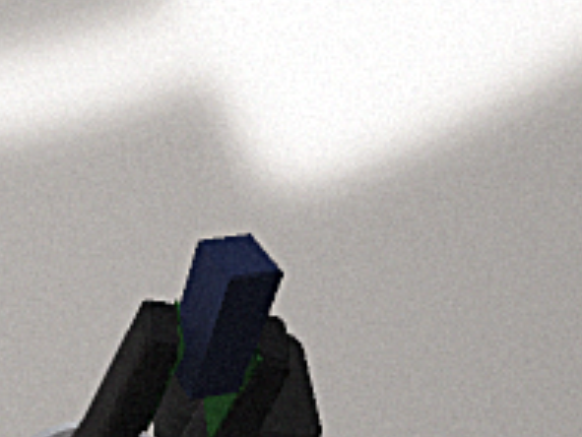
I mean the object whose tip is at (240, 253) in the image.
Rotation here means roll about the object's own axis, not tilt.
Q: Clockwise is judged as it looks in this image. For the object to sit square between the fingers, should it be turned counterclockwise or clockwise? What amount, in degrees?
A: Clockwise, 20°
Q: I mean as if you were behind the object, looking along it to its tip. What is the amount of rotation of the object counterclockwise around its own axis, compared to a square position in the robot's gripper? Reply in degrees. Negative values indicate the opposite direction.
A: -20
